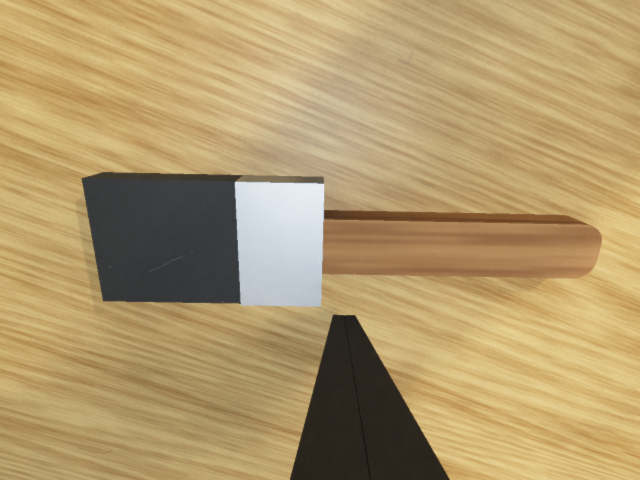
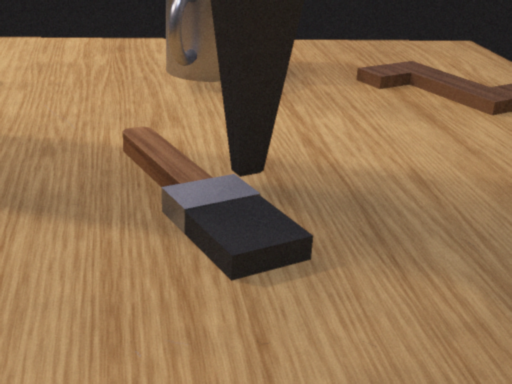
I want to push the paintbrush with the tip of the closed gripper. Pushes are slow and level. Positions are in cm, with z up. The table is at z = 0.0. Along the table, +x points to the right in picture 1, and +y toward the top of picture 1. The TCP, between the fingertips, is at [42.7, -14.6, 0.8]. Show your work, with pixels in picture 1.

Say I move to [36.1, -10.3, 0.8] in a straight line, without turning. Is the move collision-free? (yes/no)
Path of the gripper's tip: [342, 332] to [134, 212]
Height above the table: 0.8 cm to 0.8 cm
After 0.9 cm, a finger hits the paintbrush at [309, 306].
Answer: no
